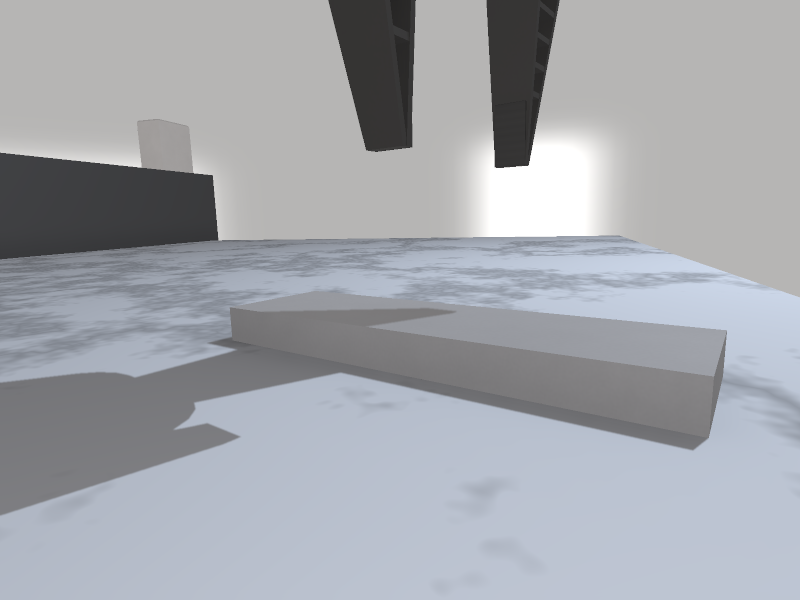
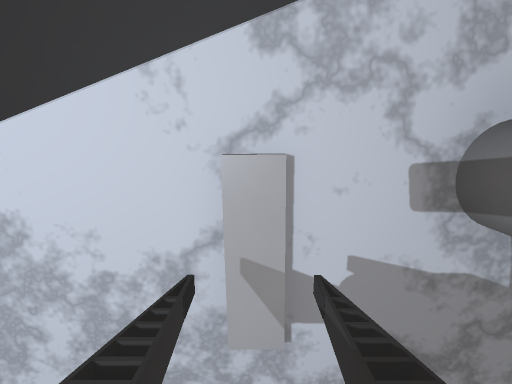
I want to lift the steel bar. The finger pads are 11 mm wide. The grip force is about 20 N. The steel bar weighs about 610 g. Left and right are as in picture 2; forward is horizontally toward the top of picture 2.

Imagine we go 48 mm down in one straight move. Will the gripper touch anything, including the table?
No
